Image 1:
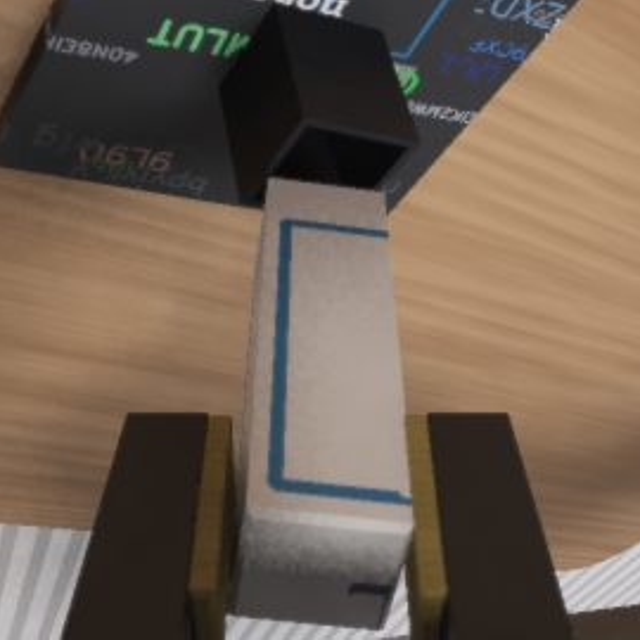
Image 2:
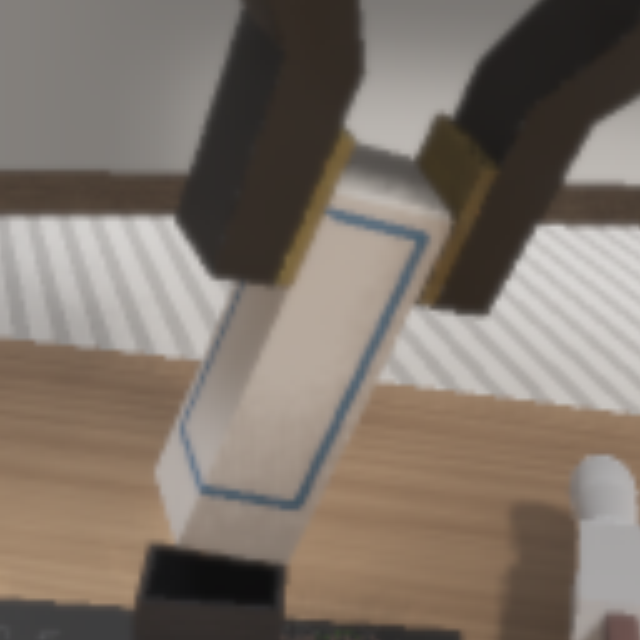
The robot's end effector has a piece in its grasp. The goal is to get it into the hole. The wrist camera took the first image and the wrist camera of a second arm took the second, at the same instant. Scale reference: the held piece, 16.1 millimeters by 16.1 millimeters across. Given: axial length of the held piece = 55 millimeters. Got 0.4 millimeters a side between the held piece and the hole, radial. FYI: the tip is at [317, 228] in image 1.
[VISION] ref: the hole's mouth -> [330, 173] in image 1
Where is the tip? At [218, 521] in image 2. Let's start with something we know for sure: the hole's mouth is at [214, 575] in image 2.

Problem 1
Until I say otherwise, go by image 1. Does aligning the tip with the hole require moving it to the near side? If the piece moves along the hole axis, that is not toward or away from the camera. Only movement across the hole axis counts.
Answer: yes

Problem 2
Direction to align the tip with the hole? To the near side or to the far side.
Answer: near side

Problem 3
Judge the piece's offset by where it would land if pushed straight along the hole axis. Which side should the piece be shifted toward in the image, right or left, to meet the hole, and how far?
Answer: Right, 4 mm

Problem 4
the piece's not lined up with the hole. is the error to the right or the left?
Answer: to the left

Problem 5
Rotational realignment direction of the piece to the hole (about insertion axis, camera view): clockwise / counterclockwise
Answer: clockwise

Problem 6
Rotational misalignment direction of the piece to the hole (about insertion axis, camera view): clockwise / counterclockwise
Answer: counterclockwise

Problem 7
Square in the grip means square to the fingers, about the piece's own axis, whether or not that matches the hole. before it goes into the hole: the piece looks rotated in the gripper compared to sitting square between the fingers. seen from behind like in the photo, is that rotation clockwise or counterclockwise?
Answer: clockwise

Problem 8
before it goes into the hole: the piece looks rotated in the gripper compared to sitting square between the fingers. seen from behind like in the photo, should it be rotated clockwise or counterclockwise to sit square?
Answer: counterclockwise

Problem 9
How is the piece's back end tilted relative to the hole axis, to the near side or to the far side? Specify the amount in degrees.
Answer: near side, 20°
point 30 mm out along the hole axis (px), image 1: [379, 364]
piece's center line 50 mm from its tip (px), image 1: [318, 533]
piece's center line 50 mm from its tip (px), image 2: [361, 204]
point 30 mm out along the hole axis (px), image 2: [225, 359]
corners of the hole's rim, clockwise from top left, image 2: [157, 546], [279, 555], [274, 606], [144, 597]
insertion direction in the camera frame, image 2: [-0.03, 0.92, 0.38]
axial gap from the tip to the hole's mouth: 5 mm
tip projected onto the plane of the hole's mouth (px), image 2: [216, 558]
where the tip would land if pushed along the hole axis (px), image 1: [310, 198]

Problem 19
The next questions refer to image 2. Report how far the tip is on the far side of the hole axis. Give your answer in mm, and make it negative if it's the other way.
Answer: 6

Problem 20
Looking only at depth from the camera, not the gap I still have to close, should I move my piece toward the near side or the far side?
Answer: Toward the near side.

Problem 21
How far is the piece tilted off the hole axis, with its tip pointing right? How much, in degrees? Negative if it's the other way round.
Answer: -18

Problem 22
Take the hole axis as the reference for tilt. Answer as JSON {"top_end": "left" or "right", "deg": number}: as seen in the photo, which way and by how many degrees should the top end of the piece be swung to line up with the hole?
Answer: {"top_end": "left", "deg": 18}
